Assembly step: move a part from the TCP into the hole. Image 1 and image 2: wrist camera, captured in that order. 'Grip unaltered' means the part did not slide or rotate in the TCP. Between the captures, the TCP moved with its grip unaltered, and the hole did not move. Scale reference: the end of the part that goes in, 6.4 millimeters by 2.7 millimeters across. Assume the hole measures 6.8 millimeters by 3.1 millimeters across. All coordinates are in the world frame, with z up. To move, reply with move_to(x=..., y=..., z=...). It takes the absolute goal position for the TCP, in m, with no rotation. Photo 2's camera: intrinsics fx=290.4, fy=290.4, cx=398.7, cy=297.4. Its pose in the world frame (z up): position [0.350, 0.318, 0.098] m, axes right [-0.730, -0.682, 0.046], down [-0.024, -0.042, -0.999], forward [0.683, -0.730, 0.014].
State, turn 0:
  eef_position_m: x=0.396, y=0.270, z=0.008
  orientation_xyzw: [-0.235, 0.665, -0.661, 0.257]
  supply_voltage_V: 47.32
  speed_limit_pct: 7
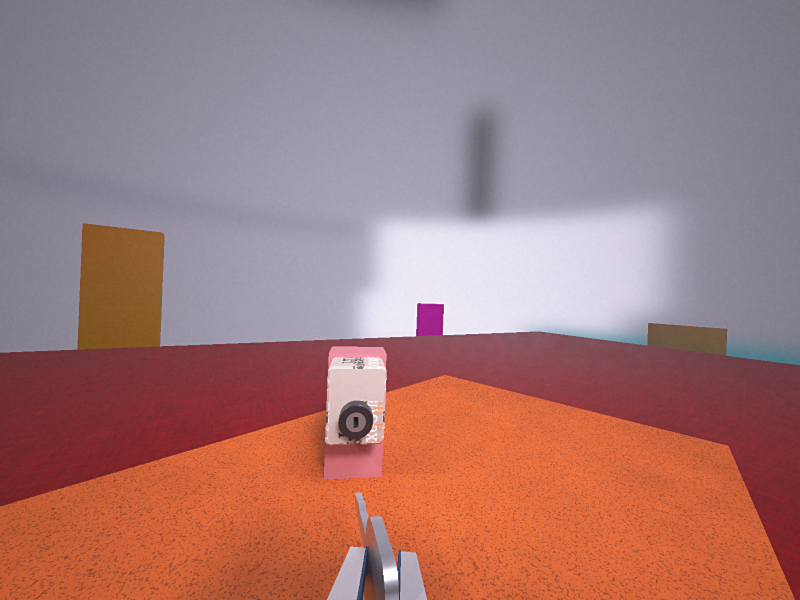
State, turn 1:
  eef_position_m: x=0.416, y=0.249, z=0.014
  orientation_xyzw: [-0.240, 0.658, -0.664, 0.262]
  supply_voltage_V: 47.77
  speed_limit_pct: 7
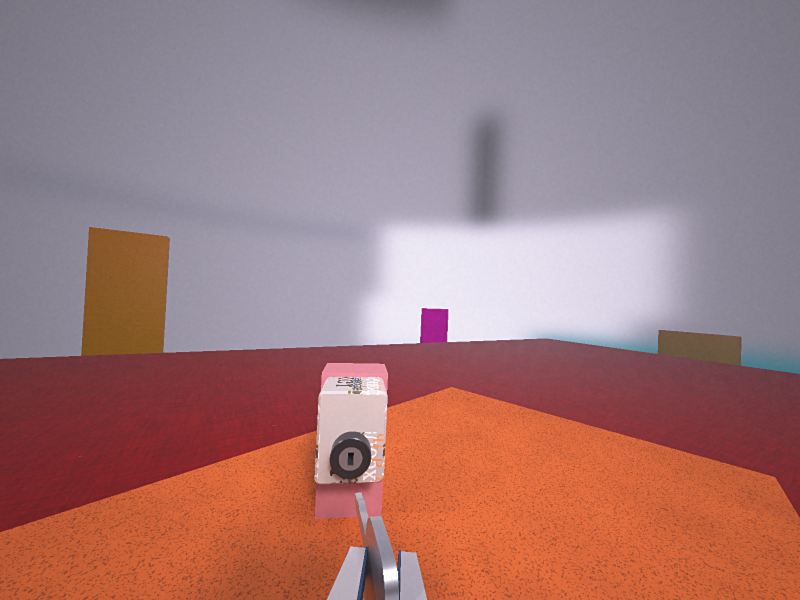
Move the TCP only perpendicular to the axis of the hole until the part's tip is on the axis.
move_to(x=0.419, y=0.252, z=0.014)
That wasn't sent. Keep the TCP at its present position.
move_to(x=0.416, y=0.249, z=0.014)
